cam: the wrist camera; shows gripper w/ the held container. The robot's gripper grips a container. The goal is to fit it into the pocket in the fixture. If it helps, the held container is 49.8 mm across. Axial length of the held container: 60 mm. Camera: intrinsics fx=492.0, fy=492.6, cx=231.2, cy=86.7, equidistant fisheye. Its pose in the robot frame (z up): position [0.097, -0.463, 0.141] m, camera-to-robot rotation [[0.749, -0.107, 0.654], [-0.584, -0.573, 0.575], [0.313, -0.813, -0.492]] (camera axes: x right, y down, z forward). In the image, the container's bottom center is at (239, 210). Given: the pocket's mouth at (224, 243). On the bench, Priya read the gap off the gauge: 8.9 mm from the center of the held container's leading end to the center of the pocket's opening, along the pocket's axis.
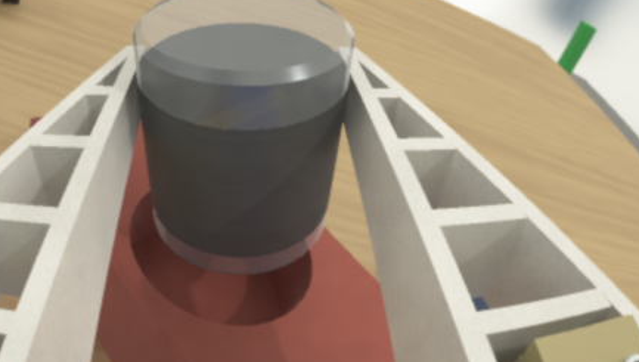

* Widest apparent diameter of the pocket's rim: 191 px
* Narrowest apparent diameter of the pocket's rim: 138 px
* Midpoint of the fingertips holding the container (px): (242, 65)
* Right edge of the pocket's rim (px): (310, 282)
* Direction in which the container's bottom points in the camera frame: [-0.01, 0.85, 0.53]
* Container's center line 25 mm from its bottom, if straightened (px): (270, 146)
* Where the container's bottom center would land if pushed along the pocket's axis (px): (230, 229)
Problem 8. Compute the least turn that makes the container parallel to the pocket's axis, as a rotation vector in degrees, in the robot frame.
[11, 14, 0]
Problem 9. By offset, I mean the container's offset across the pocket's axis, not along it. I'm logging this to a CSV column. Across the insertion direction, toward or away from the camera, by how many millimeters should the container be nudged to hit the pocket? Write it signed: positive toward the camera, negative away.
6.2
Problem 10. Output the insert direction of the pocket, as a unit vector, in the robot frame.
[0.00, 0.00, -1.00]
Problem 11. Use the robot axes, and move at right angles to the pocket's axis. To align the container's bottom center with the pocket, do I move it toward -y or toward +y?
-y
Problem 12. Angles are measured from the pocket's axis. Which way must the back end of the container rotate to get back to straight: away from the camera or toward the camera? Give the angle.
Away from the camera, 6.5°
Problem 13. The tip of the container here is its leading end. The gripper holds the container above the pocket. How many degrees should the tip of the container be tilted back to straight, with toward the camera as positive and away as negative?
+6.5°
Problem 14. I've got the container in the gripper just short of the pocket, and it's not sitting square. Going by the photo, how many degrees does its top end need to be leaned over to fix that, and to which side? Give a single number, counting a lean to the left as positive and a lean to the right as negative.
-16.7°
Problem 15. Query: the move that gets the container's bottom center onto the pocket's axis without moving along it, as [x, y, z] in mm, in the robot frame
[-5.0, -3.6, 0.0]
